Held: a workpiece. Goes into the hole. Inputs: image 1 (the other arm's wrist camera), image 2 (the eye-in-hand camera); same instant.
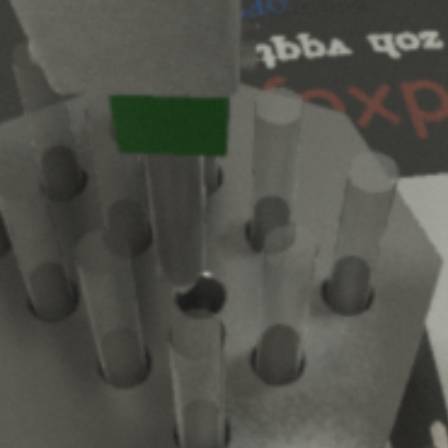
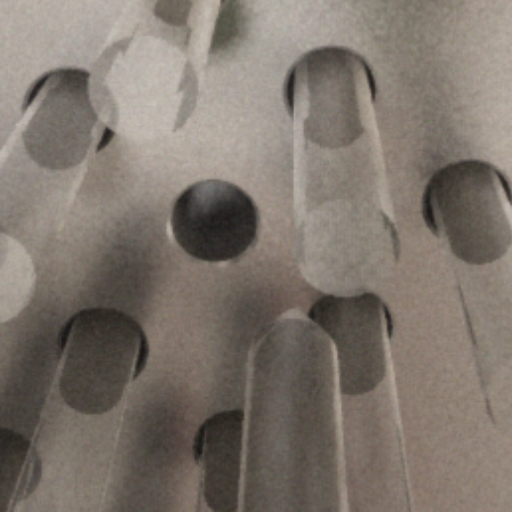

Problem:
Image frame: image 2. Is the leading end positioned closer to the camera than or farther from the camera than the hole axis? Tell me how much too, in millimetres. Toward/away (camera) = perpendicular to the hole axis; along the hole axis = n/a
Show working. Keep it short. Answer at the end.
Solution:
Image 2: leading end at (292, 318), hole at (213, 223)
Image 1: leading end at (183, 288), hole at (200, 295)
Let g be the gap along the axis, d the offset away from image 2's camera, and s the offset to the right in image 2
s ≈ 10.0 mm
In image 2 it looks 8.7 mm out along the axis: 0.43 g + 0.9 d - 0.07 s = 8.7
In image 1 it looks -3.2 mm across the axis (right is positive): -0.98 d - 0.18 s = -3.2
Solving: g = 18.9 mm, d = 1.4 mm
Final answer: farther, 1.4 mm
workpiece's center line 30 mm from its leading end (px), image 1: (176, 193)
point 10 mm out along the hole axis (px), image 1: (199, 270)
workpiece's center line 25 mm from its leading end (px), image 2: (292, 462)
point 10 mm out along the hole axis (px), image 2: (208, 261)
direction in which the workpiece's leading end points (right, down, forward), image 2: [0.00, -0.24, 0.97]
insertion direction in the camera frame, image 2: [0.00, -0.24, 0.97]
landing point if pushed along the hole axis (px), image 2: (292, 240)
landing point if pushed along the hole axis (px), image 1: (186, 335)

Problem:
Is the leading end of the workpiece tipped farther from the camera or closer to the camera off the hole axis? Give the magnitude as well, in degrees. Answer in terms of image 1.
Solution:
0°

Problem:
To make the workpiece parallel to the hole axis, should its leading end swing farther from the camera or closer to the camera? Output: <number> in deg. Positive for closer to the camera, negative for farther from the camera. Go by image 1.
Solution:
0

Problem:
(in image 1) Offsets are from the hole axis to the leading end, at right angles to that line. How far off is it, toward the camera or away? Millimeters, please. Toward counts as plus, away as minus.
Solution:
+9.5 mm

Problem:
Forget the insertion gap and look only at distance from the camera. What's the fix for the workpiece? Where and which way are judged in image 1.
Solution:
Move it away from the camera.
